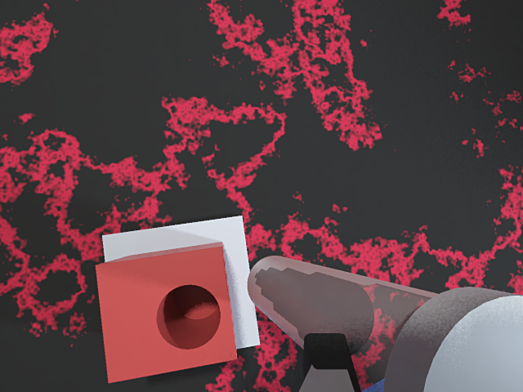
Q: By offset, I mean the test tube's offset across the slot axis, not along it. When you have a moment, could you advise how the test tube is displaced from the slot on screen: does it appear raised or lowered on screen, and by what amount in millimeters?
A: Raised, 16.6 mm

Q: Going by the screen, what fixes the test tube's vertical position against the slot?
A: Bring it lower

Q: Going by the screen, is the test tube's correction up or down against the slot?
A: The correction is down on the screen.

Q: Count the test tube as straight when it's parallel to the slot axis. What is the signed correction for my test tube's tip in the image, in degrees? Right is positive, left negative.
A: 8°

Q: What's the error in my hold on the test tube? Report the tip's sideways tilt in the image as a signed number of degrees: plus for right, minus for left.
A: -8°

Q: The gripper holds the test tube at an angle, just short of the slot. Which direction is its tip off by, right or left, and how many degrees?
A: Left, 8 degrees

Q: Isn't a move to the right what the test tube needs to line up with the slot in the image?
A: No

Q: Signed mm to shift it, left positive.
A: 43.3 mm
